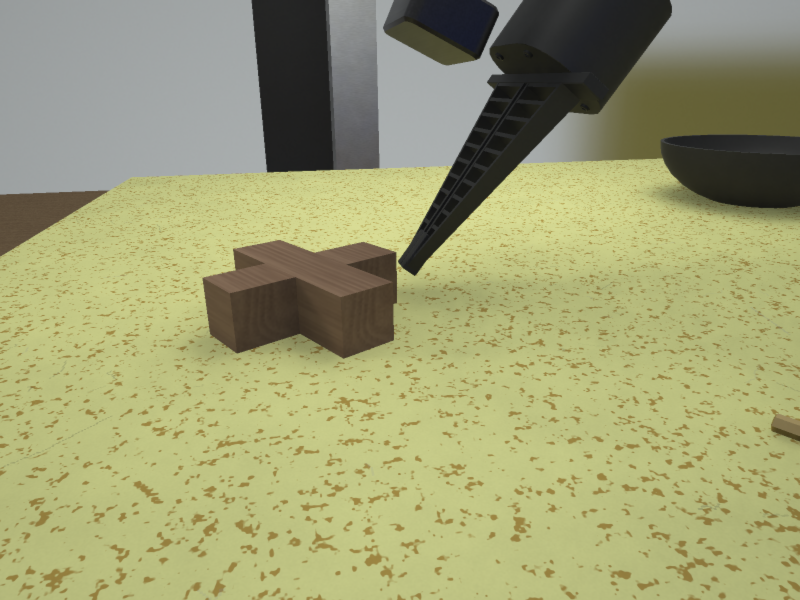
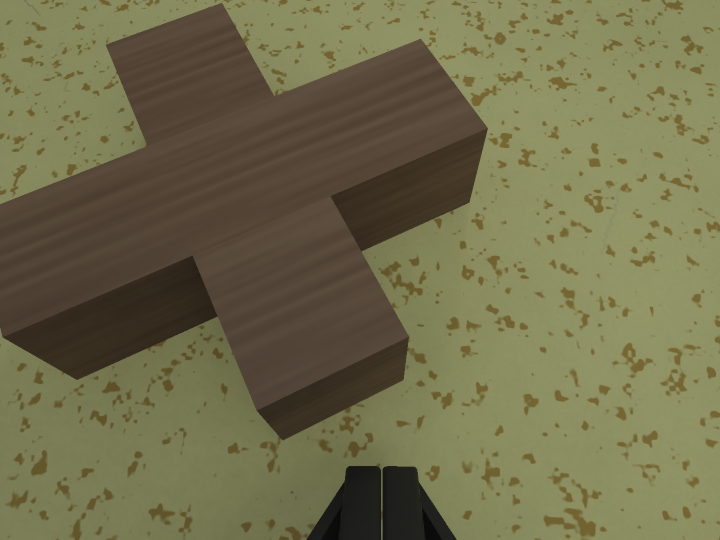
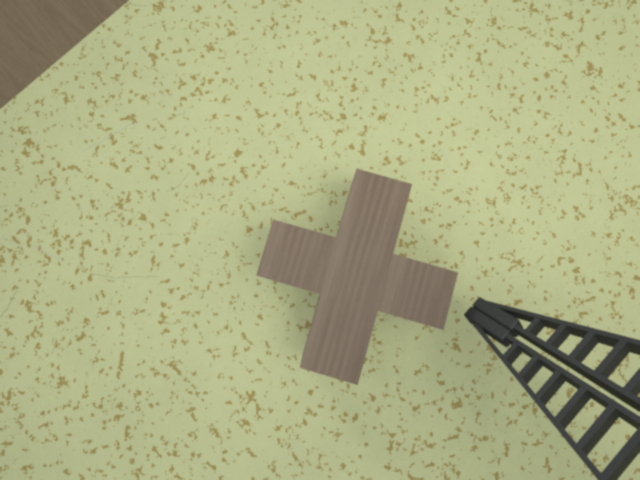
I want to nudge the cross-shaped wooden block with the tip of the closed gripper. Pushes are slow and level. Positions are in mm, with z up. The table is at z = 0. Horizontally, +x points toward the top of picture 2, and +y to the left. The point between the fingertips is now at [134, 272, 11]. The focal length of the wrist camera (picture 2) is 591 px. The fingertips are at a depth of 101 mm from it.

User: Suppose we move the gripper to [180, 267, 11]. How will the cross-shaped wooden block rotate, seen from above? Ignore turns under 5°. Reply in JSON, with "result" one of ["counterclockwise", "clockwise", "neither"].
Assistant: {"result": "counterclockwise"}

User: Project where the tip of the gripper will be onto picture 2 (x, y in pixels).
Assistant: [402, 253]

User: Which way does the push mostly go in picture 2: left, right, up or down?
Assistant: up

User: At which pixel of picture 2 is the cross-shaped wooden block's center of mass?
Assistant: [250, 207]

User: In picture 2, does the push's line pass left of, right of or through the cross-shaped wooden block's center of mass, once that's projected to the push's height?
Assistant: Right of it
